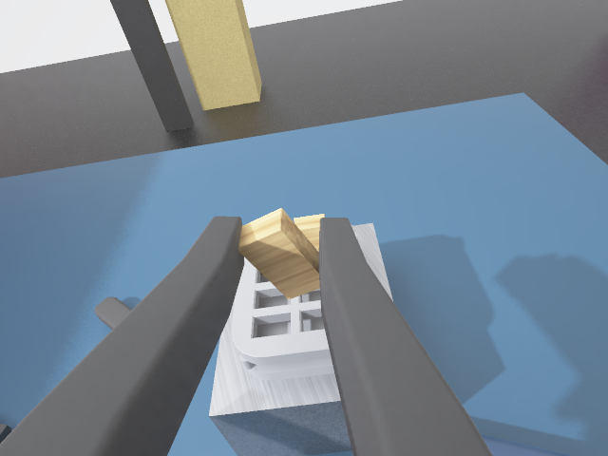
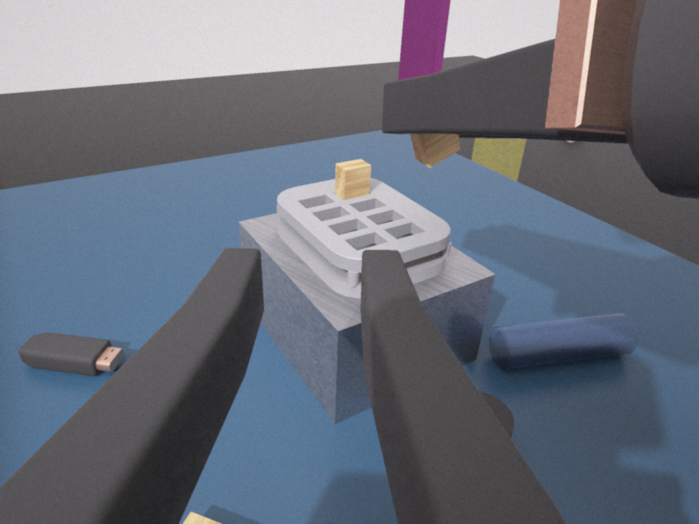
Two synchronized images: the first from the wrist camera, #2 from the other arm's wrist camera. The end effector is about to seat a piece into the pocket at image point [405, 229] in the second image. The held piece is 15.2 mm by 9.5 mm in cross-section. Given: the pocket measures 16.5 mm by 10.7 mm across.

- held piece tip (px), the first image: [308, 281]
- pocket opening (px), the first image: [319, 317]
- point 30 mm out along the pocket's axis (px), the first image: [309, 270]
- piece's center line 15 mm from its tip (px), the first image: [284, 255]
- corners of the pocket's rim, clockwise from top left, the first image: [300, 310], [337, 305], [340, 325], [301, 330]
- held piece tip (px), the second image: [438, 154]
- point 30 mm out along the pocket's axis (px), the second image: [411, 167]
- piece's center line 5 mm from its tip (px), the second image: [436, 144]
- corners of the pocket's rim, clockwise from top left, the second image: [383, 228], [412, 220], [426, 230], [397, 238]
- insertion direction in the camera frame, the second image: [-0.04, 0.85, 0.52]
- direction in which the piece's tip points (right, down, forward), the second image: [0.26, 0.69, 0.68]
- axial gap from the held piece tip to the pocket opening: 40.2 mm
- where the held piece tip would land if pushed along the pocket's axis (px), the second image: [426, 242]
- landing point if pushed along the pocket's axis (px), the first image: [324, 347]
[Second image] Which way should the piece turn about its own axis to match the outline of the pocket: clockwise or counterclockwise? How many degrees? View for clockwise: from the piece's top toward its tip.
2 degrees counterclockwise
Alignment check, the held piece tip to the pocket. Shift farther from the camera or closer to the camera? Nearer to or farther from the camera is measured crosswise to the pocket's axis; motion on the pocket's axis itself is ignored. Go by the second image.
farther
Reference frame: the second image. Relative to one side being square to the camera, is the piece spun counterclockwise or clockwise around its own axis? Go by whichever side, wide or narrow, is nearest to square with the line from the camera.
counterclockwise
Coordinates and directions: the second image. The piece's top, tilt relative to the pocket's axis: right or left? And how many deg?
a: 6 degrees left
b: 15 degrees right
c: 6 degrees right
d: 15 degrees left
d
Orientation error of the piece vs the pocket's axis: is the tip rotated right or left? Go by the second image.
right
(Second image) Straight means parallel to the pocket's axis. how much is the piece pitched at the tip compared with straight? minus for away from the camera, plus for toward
-16°
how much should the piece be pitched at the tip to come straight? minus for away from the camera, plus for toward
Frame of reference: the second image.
+16°
